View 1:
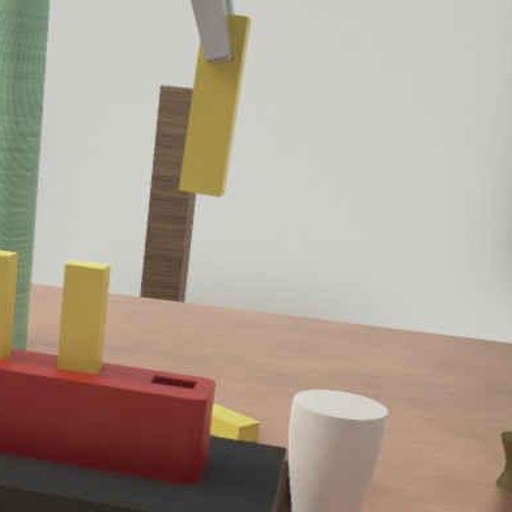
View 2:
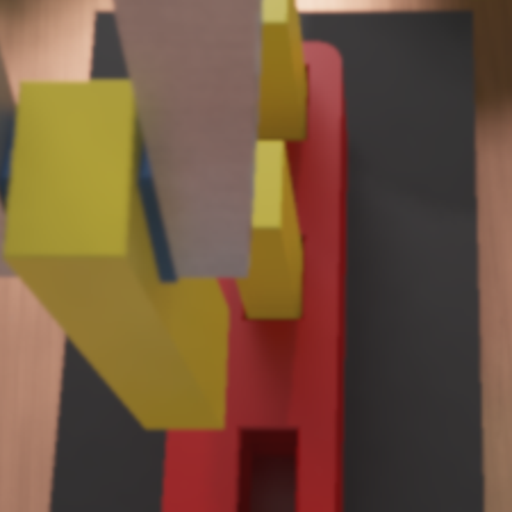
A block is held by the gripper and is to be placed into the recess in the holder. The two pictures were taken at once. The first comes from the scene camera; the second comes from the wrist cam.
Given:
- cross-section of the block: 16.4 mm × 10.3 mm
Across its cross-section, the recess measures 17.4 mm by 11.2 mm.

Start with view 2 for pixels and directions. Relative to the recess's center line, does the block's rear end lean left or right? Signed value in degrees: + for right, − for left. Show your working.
Lower end at [188, 369]
50 mm back along its center line: [111, 236]
If it were straight, that would be at [112, 217]
The difference has a component of 0.3 px left
At about 10.24 px/mm, that's 0.3 / 10.24 = 0.0 mm
Its rear end leans asin(0.0 / 50) = 0° that way
Answer: 0
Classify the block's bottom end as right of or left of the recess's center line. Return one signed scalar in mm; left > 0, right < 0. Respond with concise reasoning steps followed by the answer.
Lower end at [188, 369], recess at [267, 472]
Gap along the axis ≈ 78.0 mm
Pushed straight in, it lands at [249, 491]
Its miss has a component of 17.5 px left
Scale that way ≈ 5.25 px/mm
Offset = 17.5 / 5.25 = 3.3 mm
Answer: 3.3
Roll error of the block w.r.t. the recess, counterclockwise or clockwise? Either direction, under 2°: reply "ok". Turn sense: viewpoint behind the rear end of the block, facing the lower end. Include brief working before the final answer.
Across its lower end, its midline runs from [150, 369] to [226, 369]
Matched to the recess, that would run from [150, 369] to [226, 369]
So it's rolled about 0°
Answer: ok
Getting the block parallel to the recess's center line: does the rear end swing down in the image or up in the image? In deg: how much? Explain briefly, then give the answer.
Lower end at [188, 369]
50 mm back along its center line: [111, 236]
If it were straight, that would be at [112, 217]
The difference has a component of 18.7 px down in the image
At about 9.44 px/mm, that's 18.7 / 9.44 = 2.0 mm
Its rear end leans asin(2.0 / 50) = 2° that way, so its lower end points up in the image
Answer: up, 2°
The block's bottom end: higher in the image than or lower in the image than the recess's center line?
lower
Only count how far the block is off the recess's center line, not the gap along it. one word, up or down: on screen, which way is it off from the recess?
down
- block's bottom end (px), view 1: [201, 192]
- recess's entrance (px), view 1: [173, 381]
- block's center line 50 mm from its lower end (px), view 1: [221, 60]
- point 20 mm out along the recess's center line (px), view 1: [178, 334]
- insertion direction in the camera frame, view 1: [-0.10, 0.97, 0.22]
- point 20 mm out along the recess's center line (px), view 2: [257, 446]
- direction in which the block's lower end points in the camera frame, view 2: [0.00, 0.31, 0.95]
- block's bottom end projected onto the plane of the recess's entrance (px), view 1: [180, 385]
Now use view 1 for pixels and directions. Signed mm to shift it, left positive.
3.2 mm
